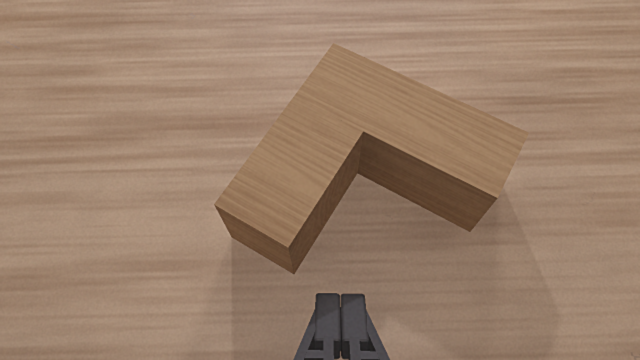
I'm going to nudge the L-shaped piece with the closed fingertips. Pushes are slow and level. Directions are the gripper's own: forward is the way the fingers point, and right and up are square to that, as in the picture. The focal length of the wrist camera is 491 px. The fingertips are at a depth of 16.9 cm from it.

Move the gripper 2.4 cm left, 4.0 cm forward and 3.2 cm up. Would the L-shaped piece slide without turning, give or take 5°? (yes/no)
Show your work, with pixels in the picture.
The push goes from [340, 302] to [279, 168].
In the picture, it goes mostly up.
The center of mass is at [361, 156]. Projected to the push's height, it's at [359, 169].
The push's line passes left of the center of mass.
Pushing up, left of the center of mass, turns it clockwise.
Answer: no
